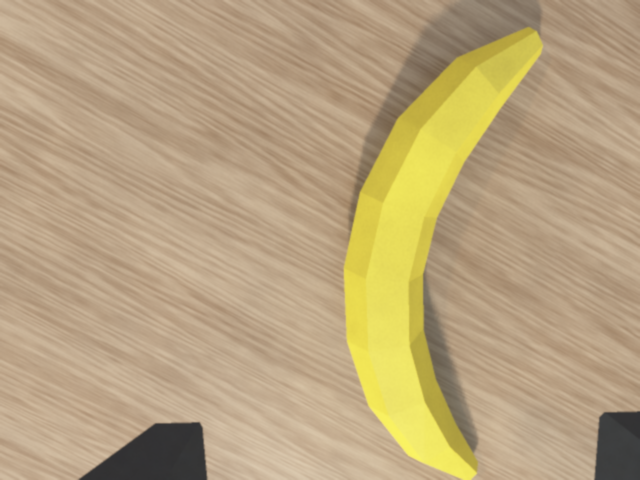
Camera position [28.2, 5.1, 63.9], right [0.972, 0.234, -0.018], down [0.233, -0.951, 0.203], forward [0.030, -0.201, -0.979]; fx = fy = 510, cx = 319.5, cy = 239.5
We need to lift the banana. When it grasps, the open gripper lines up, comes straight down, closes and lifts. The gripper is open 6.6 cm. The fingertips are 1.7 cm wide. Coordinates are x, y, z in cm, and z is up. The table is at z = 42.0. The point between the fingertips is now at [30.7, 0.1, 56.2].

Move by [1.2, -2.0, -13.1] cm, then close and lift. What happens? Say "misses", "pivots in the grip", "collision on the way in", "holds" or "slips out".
holds

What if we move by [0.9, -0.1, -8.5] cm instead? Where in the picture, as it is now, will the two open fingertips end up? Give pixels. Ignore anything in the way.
[290, 311] and [488, 305]

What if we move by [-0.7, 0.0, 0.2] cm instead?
[159, 460] and [559, 451]

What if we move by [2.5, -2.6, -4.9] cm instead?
[319, 452] and [559, 447]
